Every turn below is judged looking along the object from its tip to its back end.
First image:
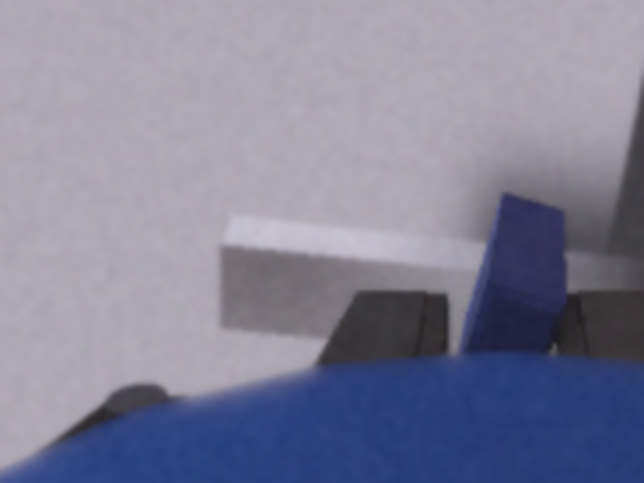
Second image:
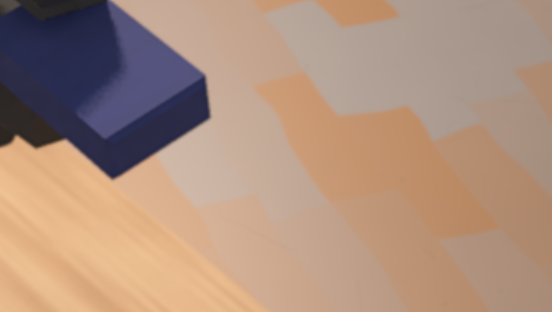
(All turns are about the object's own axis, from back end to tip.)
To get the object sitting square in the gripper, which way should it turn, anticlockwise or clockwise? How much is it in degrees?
Clockwise, 16 deg
